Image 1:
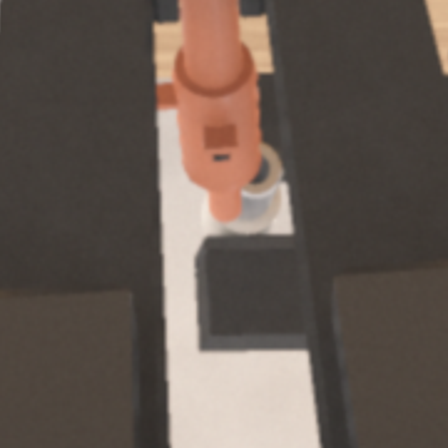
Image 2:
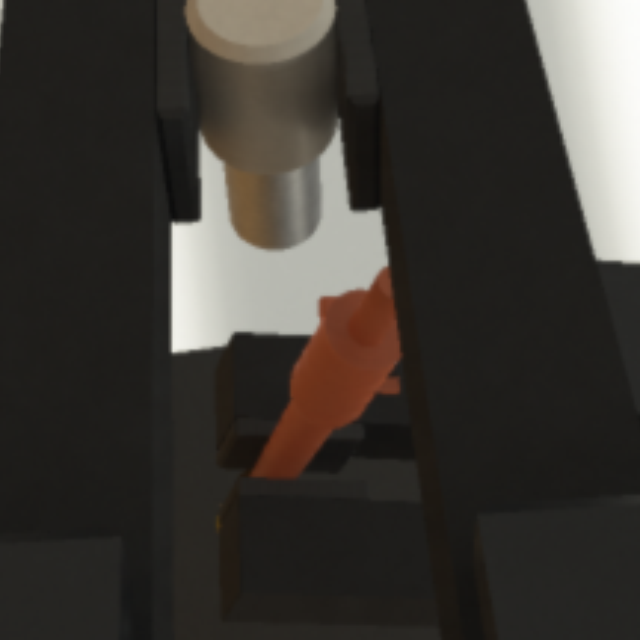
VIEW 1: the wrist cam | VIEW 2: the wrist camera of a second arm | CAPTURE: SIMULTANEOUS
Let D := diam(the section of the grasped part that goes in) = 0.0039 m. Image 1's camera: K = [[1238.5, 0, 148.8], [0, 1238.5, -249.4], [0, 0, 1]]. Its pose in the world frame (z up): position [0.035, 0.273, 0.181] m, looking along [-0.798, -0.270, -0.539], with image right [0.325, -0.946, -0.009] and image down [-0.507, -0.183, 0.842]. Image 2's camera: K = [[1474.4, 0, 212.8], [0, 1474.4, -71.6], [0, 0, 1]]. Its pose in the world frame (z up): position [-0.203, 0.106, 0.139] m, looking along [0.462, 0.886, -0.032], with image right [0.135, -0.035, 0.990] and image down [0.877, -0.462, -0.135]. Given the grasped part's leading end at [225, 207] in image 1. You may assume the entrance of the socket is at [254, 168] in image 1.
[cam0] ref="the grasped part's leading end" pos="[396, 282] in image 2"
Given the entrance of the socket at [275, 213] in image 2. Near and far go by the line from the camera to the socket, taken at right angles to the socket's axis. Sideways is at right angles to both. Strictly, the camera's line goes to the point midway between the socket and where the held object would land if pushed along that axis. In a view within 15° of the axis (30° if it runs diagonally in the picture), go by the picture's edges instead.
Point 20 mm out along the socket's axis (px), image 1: [272, 119]
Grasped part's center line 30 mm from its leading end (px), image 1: [212, 51]
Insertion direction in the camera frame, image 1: [-0.04, 0.58, 0.82]
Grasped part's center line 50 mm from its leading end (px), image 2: [281, 462]
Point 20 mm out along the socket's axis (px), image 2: [284, 338]
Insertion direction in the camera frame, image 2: [-0.07, -0.71, -0.70]
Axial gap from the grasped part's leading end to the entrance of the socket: 22.8 mm
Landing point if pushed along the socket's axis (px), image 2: [400, 138]
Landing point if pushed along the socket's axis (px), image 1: [209, 255]

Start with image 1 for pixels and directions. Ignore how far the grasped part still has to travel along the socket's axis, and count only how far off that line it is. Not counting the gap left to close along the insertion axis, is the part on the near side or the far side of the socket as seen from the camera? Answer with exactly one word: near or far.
near

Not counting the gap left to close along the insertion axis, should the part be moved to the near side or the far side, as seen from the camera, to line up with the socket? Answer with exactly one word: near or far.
far

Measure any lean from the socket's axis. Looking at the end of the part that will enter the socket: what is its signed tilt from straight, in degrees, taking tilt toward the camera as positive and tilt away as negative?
11°

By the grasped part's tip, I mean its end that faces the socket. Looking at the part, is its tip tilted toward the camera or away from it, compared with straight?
toward

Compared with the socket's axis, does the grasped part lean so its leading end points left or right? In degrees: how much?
Right, 12°

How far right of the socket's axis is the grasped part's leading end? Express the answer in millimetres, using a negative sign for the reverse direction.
-1.8
